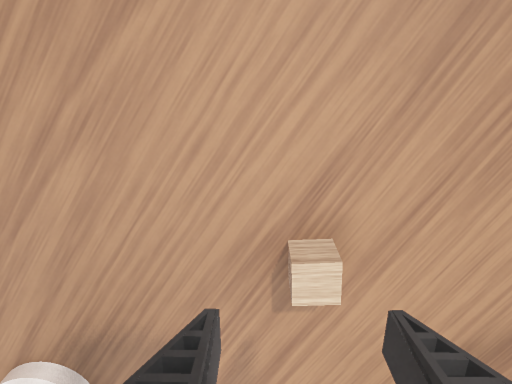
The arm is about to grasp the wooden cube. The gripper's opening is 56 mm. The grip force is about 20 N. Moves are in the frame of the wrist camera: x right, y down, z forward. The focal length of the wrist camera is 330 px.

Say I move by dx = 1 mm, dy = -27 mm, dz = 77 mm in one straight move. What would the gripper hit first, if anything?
Nothing
